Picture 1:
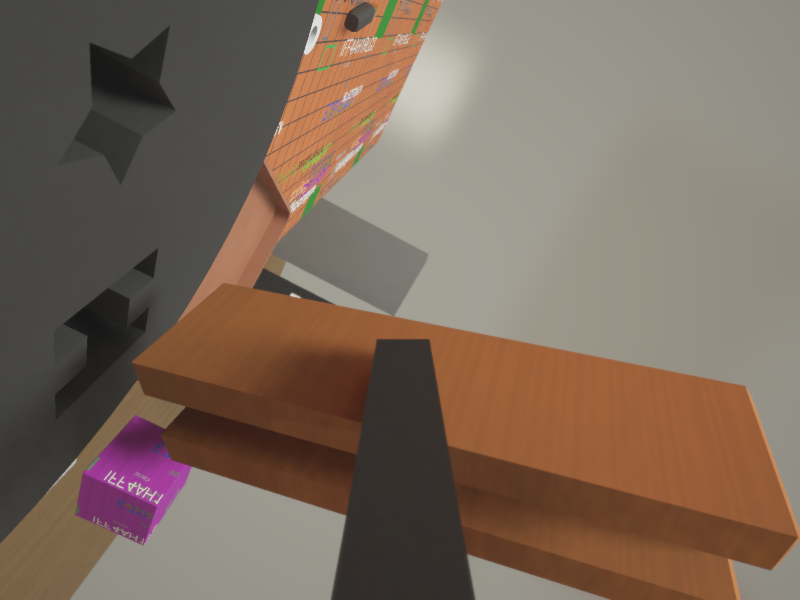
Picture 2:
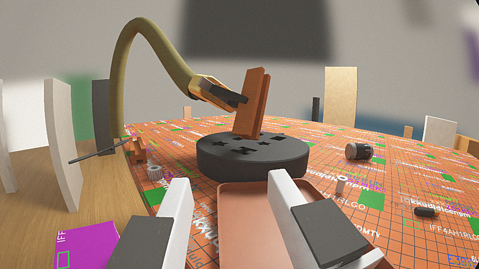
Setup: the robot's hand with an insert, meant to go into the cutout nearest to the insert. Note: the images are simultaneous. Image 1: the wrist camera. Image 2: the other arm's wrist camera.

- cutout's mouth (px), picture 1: [108, 331]
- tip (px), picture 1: [194, 367]
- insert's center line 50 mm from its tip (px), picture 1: [393, 418]
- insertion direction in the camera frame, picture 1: [-0.88, -0.46, -0.08]
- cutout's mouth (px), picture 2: [243, 150]
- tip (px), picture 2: [245, 137]
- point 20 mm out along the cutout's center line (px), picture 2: [244, 137]
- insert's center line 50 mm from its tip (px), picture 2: [251, 106]
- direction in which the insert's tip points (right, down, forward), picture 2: [-0.23, 0.95, -0.19]
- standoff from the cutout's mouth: 21 mm
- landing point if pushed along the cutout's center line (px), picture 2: [244, 150]
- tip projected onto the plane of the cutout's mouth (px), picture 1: [112, 328]
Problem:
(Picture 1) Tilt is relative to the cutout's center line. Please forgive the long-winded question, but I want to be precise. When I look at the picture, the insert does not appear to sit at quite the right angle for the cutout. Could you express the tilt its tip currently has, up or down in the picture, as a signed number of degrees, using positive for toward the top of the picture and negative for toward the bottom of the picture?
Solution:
-9°
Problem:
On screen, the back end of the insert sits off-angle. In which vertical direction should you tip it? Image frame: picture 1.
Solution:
Down
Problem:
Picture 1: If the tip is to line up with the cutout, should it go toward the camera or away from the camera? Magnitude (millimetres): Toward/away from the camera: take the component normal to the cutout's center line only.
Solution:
toward, 1 mm
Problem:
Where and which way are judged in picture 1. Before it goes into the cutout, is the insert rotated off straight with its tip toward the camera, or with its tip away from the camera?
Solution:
It's rotated with its tip away from the camera.
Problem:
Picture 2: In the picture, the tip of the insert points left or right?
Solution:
left
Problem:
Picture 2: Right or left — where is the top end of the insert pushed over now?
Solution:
It is pushed over to the right.
